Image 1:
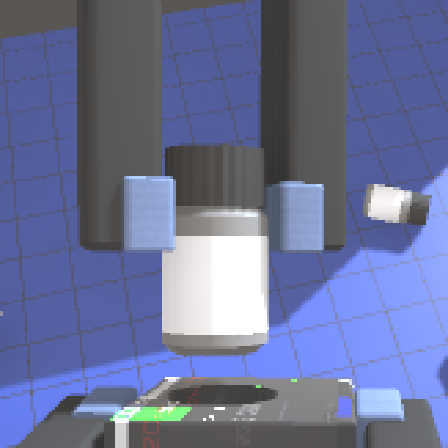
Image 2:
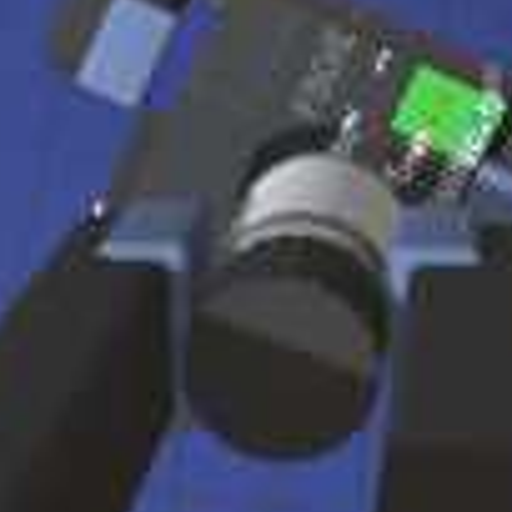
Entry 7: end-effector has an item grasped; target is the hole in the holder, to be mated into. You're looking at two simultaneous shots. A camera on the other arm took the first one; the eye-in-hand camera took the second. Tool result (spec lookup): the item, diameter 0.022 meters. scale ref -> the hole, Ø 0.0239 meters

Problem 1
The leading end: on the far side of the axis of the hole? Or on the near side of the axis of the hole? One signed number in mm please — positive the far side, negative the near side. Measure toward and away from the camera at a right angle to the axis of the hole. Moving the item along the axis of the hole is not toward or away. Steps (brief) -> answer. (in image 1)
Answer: Image 1: leading end at (215, 350), hole at (222, 394)
Image 2: leading end at (325, 226), hole at (319, 206)
Let g be the gap along the axis, d the offset away from image 1's camera, and s the offset to the right in image 1
s ≈ -1.6 mm
In image 1 it looks 9.1 mm out along the axis: 0.98 g + 0.19 d = 9.1
In image 2 it looks 2.2 mm out along the axis: 0.36 g + 0.93 d + 0.04 s = 2.2
Solving: g = 9.5 mm, d = -1.3 mm
=> -1.3
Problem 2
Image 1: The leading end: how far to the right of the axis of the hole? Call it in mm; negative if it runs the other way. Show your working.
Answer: Leading end at (215, 350), hole at (222, 394)
Gap along the axis ≈ 9.6 mm
Pushed straight in, it lands at (215, 395)
Its miss has a component of 7.6 px left
Scale that way ≈ 4.77 px/mm
Offset = 7.6 / 4.77 = 1.6 mm
=> -1.6
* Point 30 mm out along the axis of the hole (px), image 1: (223, 253)
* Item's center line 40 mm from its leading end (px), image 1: (215, 159)
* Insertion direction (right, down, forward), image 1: [-0.01, 1.00, 0.04]
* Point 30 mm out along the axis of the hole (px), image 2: (290, 294)
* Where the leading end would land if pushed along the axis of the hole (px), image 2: (333, 201)
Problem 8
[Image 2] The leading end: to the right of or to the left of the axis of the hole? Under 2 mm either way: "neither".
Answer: neither
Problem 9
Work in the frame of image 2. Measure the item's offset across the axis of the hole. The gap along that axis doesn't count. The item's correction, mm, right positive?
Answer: -1.6 mm
